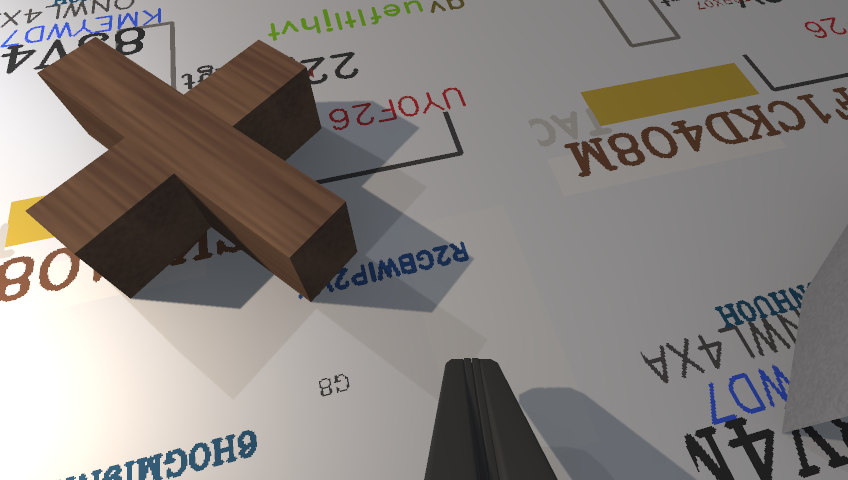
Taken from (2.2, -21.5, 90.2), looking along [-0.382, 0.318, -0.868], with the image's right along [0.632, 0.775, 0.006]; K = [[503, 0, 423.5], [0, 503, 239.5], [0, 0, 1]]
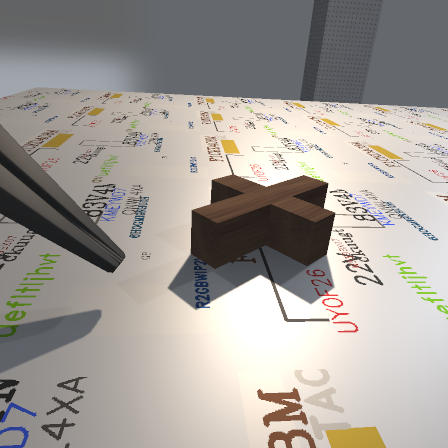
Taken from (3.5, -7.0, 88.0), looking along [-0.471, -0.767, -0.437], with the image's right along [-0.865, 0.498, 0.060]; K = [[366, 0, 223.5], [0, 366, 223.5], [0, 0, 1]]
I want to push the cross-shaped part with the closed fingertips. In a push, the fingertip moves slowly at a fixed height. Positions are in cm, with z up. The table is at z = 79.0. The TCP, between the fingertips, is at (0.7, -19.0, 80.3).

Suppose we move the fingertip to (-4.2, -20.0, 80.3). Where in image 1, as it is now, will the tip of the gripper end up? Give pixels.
(294, 231)

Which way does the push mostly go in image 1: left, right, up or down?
left

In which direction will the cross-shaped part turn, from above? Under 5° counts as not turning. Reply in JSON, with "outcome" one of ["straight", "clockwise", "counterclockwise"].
{"outcome": "straight"}

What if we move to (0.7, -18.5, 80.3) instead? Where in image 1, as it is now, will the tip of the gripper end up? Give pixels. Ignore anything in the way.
(486, 352)
